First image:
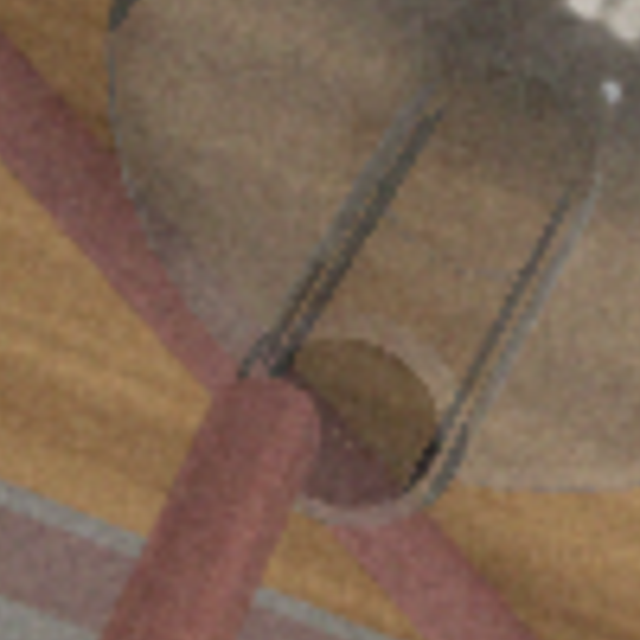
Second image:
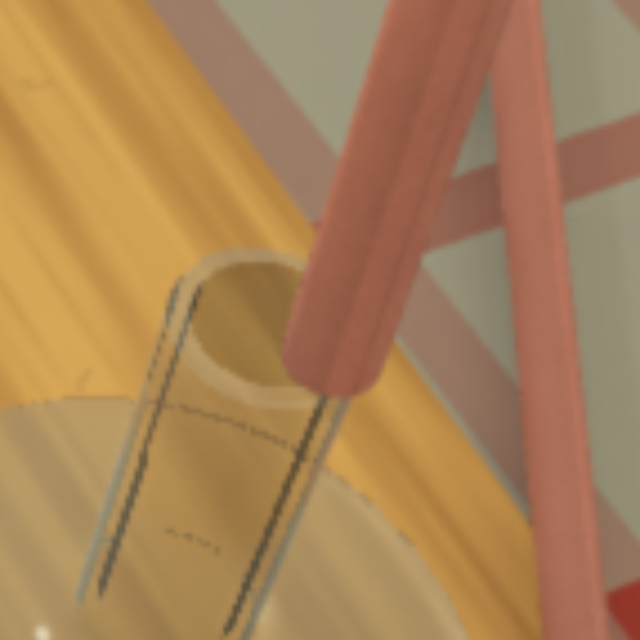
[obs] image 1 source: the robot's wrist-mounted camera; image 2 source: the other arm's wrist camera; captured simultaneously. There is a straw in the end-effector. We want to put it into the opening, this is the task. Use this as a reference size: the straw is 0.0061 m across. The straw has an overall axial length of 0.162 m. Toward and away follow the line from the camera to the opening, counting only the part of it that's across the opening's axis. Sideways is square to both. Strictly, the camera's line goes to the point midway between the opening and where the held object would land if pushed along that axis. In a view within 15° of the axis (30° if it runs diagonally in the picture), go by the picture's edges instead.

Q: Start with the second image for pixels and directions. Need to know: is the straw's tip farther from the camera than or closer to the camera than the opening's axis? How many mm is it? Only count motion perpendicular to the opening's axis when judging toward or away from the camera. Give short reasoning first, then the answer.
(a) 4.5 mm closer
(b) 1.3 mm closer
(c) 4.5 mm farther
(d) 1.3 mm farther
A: The second image: leading end at (331, 359), opening at (270, 323)
The first image: leading end at (263, 427), opening at (346, 423)
Let g be the gap along the axis, d the offset away from the second image's camera, and s the offset to the right in the second image
s ≈ 4.2 mm
In the second image it looks -0.8 mm out along the axis: 0.67 g + 0.75 d - 0.01 s = -0.8
In the first image it looks -3.7 mm across the axis (right is positive): 0.76 d - 0.65 s = -3.7
Solving: g = 0.3 mm, d = -1.3 mm
Answer: b
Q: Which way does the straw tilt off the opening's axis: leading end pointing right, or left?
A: Right
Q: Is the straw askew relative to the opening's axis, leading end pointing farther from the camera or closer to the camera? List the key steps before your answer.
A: If it were straight, the straw would be seen about 41° from end-on
It's seen about 44° from end-on
Its rear end leans 44 - 41 = 3° farther from the camera, so its leading end points closer to the camera
Answer: Closer
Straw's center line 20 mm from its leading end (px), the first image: (174, 625)
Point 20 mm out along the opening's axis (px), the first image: (238, 613)
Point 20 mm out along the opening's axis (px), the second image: (356, 92)
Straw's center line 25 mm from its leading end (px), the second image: (436, 44)
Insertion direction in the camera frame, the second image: [-0.10, 0.56, 0.82]
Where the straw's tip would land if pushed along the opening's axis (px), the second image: (330, 362)
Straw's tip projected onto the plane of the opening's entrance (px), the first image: (265, 425)
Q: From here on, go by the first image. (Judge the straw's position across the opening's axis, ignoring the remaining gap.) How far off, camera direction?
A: 2.4 mm too far from the camera.
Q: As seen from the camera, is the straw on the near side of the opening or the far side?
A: far
